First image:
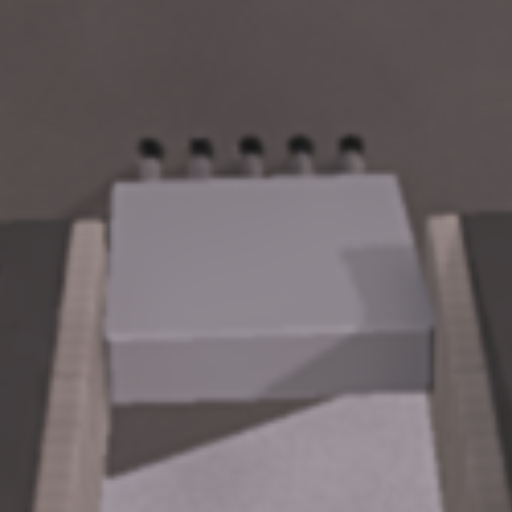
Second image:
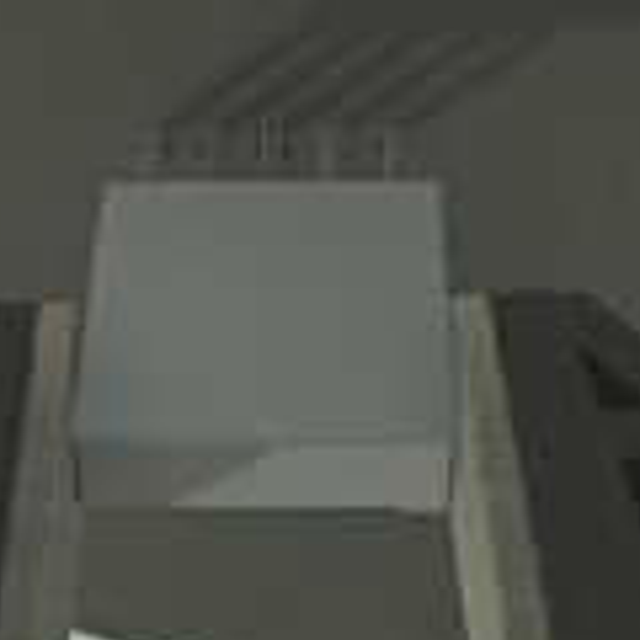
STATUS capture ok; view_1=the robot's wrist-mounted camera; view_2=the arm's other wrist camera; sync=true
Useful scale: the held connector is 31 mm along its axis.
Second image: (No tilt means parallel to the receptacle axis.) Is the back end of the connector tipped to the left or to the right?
left
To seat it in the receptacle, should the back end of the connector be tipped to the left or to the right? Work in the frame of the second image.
right
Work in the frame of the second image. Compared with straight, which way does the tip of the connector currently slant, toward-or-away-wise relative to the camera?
Toward the camera
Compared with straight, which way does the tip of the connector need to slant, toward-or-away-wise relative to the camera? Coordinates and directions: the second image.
Away from the camera
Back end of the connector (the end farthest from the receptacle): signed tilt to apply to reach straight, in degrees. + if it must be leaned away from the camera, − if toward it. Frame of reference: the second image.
-5°
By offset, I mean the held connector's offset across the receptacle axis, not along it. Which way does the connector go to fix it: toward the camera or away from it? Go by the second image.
Away from the camera, 0.9 mm.
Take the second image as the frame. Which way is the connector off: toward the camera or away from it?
Toward the camera, 0.9 mm.
